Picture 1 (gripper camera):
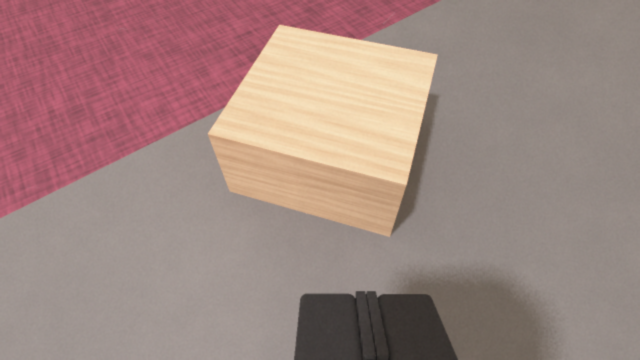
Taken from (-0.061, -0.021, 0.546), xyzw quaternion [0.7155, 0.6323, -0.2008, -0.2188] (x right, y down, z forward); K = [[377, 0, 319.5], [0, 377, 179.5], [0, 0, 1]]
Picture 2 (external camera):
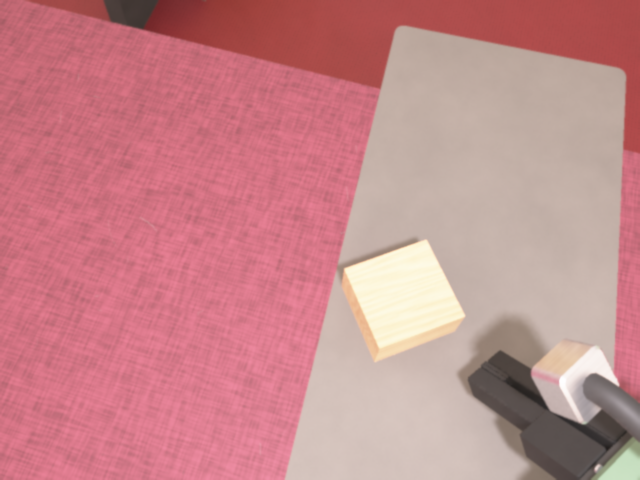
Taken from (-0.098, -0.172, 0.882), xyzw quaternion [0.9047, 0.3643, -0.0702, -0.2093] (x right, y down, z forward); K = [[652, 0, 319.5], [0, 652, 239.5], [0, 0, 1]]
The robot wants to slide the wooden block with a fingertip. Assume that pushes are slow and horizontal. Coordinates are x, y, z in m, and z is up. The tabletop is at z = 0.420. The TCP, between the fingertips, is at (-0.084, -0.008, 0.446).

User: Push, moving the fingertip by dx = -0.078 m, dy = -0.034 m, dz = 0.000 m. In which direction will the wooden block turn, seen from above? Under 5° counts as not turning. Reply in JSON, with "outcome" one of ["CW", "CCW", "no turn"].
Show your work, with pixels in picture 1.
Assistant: The push goes from (364, 323) to (234, 115).
In picture 1, it goes mostly up.
The center of mass is at (331, 124). Projected to the push's height, it's at (331, 108).
The push's line passes left of the center of mass.
Pushing up, left of the center of mass, turns it clockwise.
Answer: {"outcome": "CW"}

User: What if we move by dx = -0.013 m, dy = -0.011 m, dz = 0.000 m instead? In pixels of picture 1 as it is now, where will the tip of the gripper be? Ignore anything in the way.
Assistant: (314, 279)

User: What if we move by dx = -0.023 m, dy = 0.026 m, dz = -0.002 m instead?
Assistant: (437, 234)
